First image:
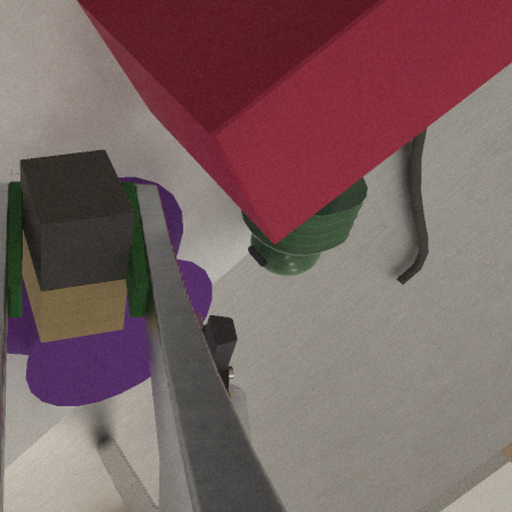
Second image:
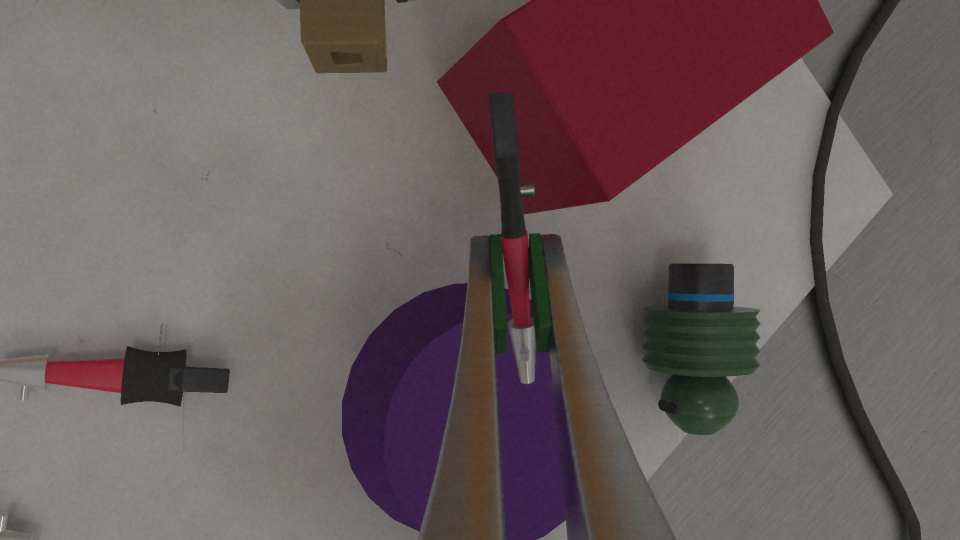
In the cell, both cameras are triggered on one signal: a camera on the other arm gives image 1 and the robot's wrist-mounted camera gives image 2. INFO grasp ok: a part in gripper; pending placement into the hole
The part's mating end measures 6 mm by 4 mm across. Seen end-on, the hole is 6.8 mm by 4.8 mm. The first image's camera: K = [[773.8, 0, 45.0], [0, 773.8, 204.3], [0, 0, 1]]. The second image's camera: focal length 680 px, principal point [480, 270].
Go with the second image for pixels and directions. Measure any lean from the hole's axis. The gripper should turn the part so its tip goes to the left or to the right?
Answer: So the tip goes to the right.
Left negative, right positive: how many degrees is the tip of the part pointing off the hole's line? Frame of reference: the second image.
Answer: -4°
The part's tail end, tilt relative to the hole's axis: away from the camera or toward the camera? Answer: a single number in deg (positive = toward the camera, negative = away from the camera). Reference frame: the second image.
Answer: -11
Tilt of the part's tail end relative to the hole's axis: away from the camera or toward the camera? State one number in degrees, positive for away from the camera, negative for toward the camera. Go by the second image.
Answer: 11
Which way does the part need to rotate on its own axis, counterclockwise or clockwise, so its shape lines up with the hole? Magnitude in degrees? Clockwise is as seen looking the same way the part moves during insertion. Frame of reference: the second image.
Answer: clockwise, 9 degrees
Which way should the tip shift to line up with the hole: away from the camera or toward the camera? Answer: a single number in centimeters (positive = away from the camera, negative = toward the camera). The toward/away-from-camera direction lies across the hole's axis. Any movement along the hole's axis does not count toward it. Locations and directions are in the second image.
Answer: 0.37
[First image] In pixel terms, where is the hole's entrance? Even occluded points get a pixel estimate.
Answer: [70, 302]
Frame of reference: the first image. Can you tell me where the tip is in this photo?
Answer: [223, 329]
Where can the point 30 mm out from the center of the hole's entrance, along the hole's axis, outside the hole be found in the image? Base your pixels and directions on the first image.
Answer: [66, 414]
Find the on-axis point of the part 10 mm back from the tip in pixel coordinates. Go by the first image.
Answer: [215, 357]
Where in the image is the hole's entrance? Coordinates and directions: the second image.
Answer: [347, 59]
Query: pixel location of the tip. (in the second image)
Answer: [501, 93]
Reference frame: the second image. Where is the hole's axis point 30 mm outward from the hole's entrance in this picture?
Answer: [354, 235]
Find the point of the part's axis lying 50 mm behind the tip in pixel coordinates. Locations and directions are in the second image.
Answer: [527, 379]
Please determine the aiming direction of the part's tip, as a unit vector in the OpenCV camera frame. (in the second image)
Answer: [-0.10, -0.98, -0.17]
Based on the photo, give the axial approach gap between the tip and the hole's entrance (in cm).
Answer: 0.76 cm
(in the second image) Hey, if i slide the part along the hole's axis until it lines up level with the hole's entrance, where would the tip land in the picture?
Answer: [499, 48]
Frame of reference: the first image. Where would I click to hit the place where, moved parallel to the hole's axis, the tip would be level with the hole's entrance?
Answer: [230, 297]
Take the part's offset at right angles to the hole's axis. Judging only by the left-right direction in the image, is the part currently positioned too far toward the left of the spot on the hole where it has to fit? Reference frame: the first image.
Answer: No
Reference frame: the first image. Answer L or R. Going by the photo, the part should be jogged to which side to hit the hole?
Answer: L
